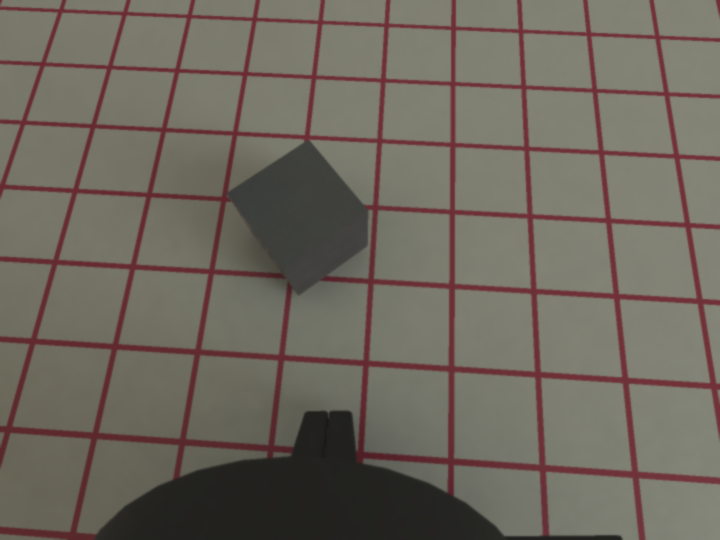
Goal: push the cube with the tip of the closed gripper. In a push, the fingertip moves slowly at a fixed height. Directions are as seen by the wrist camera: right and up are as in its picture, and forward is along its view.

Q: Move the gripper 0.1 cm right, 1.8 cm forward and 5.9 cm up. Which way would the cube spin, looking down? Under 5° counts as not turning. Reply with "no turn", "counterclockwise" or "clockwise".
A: counterclockwise

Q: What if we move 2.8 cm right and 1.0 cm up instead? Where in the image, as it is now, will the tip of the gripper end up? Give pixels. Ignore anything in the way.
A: (429, 380)

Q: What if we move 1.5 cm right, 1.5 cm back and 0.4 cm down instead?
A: (384, 451)

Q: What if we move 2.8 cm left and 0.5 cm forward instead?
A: (232, 410)
